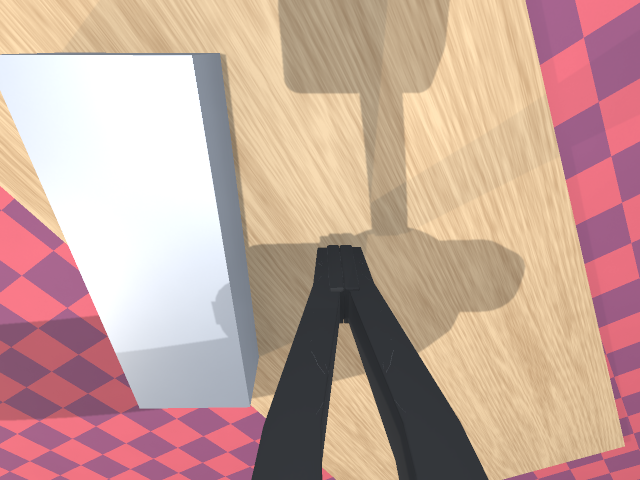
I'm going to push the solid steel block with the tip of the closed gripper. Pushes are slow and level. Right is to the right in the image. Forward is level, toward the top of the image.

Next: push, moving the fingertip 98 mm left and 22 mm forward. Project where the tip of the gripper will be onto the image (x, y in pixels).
(121, 222)

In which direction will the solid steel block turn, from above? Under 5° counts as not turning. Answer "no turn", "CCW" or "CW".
CCW

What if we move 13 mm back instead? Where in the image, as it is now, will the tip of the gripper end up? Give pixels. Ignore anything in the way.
(338, 282)

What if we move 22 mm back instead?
(338, 296)

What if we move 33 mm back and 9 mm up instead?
(338, 325)

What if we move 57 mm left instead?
(220, 262)

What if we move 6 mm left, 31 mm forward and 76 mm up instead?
(336, 330)
